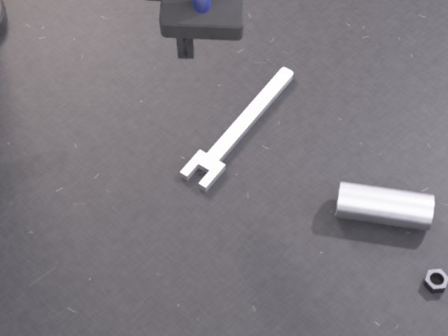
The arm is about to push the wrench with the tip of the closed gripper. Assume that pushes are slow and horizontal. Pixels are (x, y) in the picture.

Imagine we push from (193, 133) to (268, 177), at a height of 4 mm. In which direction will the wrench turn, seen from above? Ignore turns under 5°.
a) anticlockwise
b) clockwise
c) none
a
